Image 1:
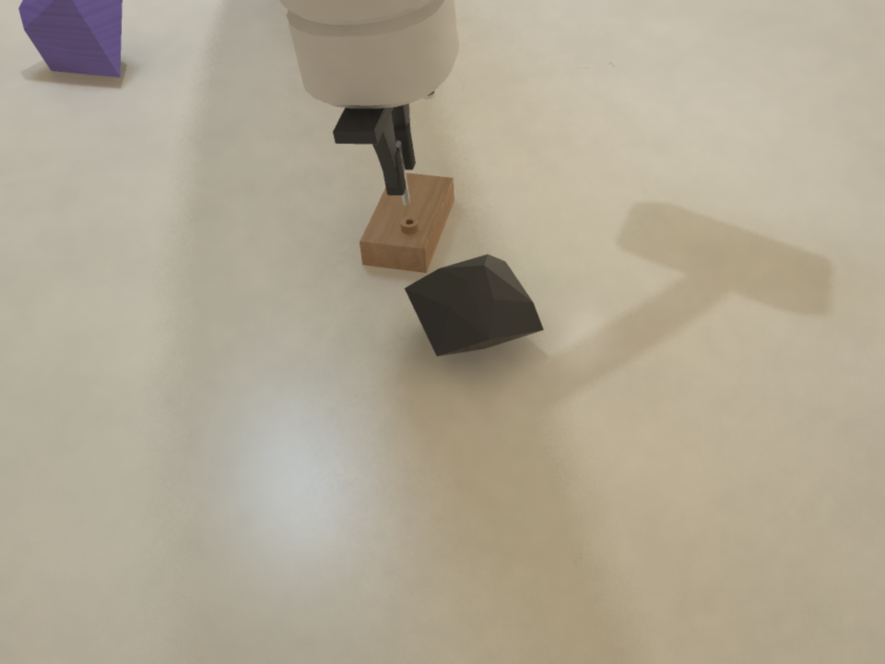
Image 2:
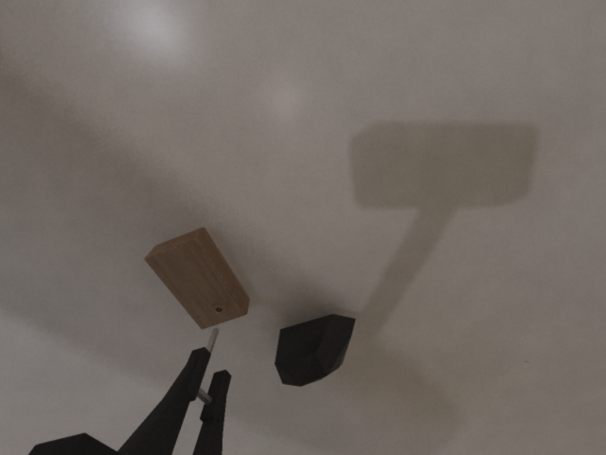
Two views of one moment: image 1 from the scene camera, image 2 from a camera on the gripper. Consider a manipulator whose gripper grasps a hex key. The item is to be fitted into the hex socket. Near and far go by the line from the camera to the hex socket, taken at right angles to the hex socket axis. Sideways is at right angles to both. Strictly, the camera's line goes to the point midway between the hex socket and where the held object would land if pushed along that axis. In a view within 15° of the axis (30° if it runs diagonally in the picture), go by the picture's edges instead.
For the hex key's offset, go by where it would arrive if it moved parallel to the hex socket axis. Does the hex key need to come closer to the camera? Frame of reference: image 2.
Yes.

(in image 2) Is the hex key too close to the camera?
No.

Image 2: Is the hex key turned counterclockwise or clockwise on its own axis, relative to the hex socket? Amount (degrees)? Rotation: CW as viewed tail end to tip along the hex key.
Hard to tell from this view: probably between 19° clockwise and 18° counterclockwise. I'd look again from closer, or from another side.

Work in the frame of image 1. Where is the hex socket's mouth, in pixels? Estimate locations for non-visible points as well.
[409, 221]

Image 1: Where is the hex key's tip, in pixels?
[406, 203]

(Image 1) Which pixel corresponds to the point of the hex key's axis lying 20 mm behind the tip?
[400, 166]

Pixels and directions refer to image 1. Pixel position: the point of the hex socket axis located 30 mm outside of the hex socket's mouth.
[404, 166]

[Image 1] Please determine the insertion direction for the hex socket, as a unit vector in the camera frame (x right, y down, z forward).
[0.04, 0.72, 0.70]

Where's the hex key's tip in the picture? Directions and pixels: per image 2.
[216, 329]

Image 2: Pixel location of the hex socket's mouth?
[218, 310]

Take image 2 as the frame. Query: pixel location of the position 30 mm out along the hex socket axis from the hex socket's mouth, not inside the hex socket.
[203, 358]

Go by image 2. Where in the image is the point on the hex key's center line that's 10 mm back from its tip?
[210, 346]

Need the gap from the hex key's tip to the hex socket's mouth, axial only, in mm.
12

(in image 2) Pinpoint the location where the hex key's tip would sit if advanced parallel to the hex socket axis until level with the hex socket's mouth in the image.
[221, 313]

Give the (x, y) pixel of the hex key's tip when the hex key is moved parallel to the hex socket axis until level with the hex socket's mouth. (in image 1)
[408, 224]

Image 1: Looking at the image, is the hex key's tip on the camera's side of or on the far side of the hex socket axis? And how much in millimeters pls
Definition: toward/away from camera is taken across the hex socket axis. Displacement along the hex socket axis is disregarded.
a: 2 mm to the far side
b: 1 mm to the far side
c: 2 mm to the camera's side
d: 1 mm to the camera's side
c
